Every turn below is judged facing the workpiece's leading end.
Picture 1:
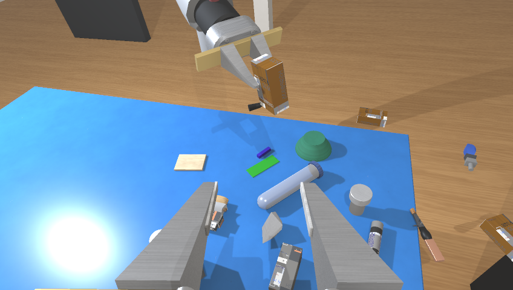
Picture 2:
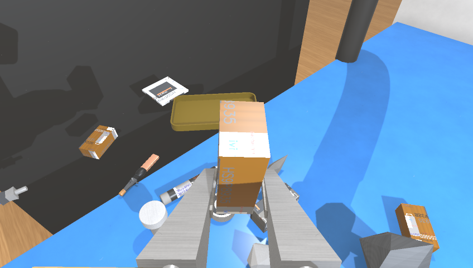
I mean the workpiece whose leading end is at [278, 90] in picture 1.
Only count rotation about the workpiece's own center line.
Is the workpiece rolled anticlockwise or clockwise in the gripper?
Anticlockwise
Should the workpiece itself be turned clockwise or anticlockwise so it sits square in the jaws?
Clockwise
